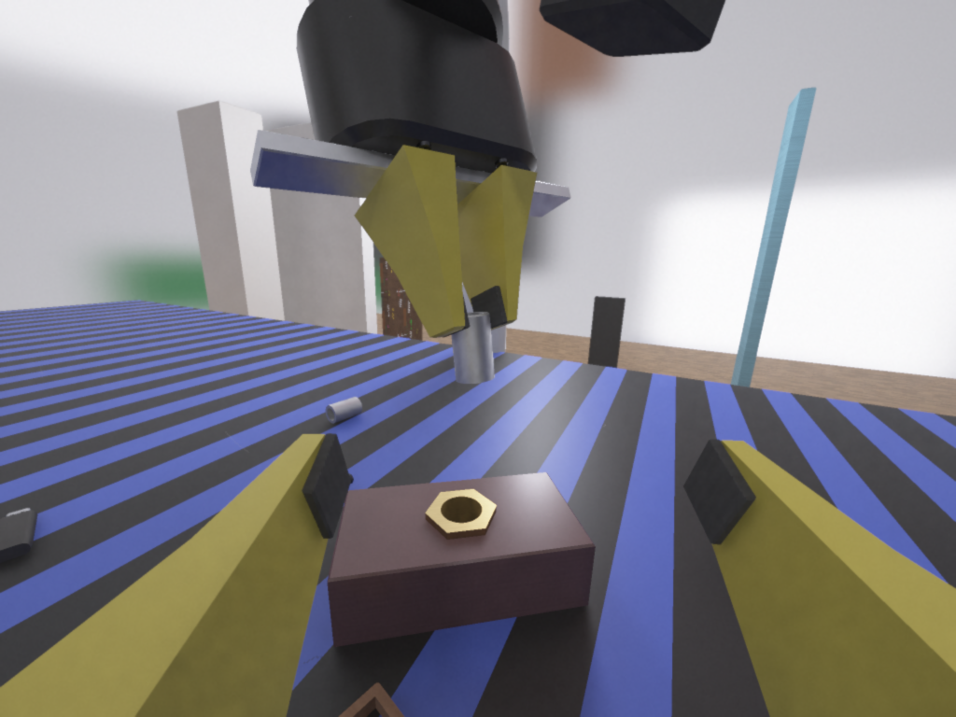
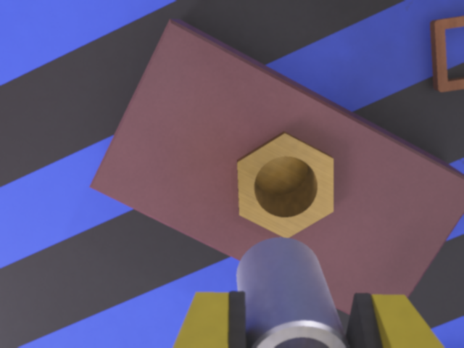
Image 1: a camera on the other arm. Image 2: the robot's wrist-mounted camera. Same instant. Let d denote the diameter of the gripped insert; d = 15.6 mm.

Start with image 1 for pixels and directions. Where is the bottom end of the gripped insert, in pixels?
(475, 378)
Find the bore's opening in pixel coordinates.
(461, 509)
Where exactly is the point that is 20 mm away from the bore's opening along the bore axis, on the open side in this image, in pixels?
(462, 467)
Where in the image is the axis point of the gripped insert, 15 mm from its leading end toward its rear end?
(471, 341)
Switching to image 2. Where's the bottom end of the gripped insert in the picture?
(278, 274)
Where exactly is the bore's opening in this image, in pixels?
(285, 187)
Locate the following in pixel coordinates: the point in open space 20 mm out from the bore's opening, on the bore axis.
(292, 209)
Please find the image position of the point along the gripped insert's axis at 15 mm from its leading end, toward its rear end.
(289, 323)
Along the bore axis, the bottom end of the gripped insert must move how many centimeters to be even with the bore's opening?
5.79 cm
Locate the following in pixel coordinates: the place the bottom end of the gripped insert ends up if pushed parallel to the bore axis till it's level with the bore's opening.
(263, 188)
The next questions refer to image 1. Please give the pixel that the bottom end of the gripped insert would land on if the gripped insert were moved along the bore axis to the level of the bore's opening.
(472, 503)
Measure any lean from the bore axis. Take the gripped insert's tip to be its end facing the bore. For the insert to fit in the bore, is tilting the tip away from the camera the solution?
Yes
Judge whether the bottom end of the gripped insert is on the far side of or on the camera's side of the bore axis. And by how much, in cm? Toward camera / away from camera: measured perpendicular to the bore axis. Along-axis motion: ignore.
0.41 cm to the far side
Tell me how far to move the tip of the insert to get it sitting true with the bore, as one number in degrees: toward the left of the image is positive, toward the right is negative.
6.2°
